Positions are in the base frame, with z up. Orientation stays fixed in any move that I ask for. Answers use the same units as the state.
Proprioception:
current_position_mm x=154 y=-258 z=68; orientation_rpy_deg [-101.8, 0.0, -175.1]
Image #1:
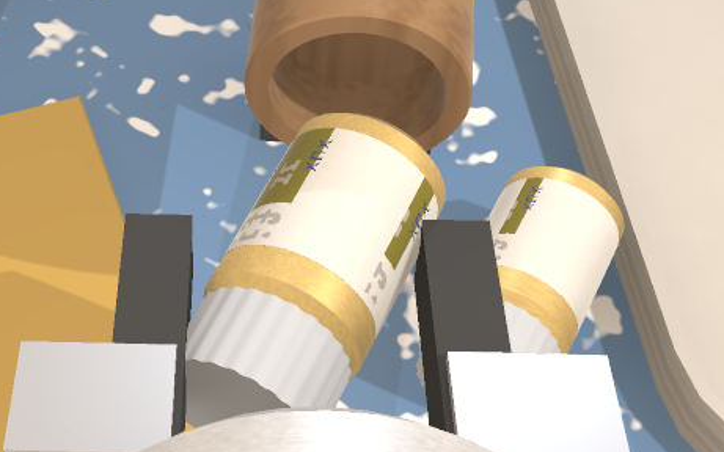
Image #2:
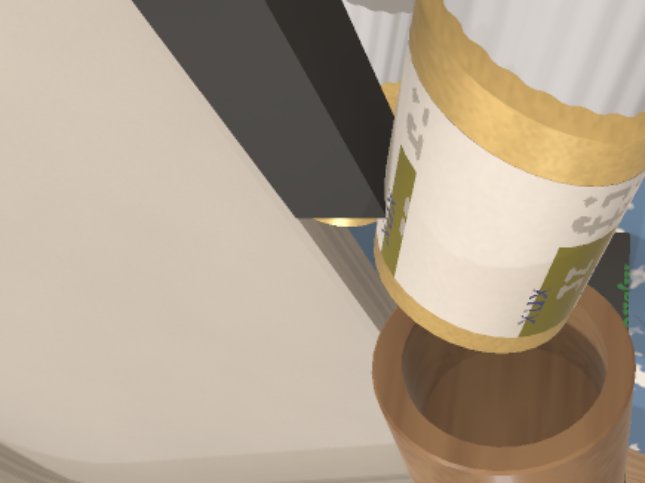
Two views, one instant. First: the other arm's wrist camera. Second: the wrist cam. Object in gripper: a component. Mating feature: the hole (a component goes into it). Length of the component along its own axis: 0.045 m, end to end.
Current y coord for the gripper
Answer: -258 mm
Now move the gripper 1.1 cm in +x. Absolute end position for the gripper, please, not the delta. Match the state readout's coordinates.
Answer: x=165 y=-258 z=68
